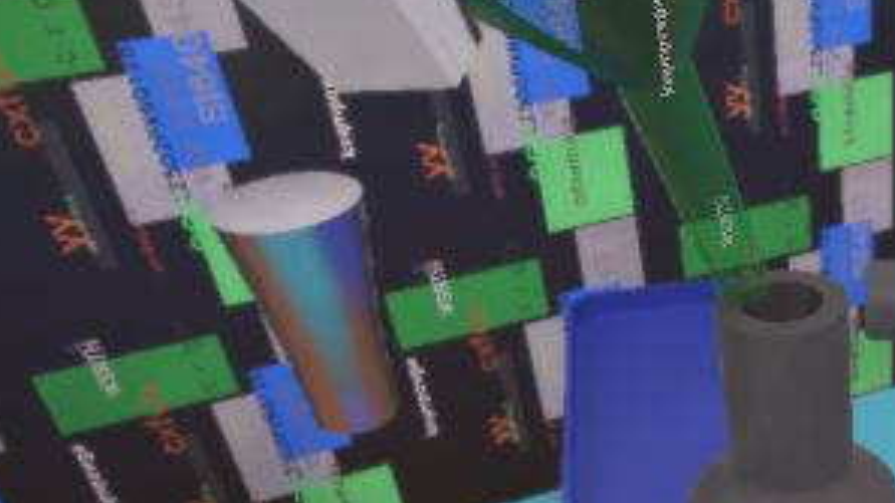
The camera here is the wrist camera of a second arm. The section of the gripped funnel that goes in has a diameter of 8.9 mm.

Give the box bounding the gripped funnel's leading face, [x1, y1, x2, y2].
[719, 267, 770, 307]

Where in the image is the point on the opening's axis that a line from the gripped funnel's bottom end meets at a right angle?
(780,287)

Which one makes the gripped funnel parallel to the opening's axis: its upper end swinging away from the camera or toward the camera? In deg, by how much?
Away, 17 degrees

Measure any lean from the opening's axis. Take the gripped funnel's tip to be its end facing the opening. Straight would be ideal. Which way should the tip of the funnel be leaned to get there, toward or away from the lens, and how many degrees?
Toward the lens, 17°

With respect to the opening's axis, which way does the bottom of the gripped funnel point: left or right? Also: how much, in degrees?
Right, 13 degrees

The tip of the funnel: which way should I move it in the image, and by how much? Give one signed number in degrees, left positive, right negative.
13°

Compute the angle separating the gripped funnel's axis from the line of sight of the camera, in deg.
47 degrees

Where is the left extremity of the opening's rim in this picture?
(739,304)

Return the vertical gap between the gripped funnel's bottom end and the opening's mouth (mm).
2 mm

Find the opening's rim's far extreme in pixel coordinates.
(779,281)

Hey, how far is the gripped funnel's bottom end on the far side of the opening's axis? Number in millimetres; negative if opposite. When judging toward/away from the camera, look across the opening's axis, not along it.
+1

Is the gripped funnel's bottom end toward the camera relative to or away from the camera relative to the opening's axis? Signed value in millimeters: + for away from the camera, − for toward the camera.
+1

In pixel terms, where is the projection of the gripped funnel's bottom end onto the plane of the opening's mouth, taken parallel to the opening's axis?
(745,300)

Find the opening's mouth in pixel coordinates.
(781,301)

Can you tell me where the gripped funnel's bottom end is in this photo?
(744,287)

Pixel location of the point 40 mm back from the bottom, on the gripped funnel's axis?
(635,28)
